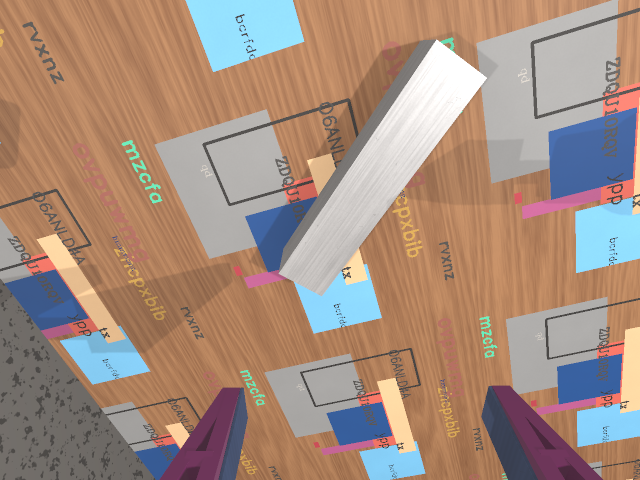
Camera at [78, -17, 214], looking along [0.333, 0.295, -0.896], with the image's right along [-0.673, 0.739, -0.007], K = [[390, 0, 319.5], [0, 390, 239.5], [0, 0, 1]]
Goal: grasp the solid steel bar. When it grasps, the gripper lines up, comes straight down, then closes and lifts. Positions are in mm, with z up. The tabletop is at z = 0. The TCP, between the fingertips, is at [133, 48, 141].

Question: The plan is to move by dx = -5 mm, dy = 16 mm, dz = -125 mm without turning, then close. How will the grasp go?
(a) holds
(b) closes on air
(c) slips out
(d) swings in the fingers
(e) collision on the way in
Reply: e

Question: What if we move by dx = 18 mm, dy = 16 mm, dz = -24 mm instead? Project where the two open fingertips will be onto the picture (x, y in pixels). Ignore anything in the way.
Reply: [262, 394] and [444, 393]

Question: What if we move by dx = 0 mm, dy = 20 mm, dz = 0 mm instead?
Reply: [301, 436] and [527, 435]
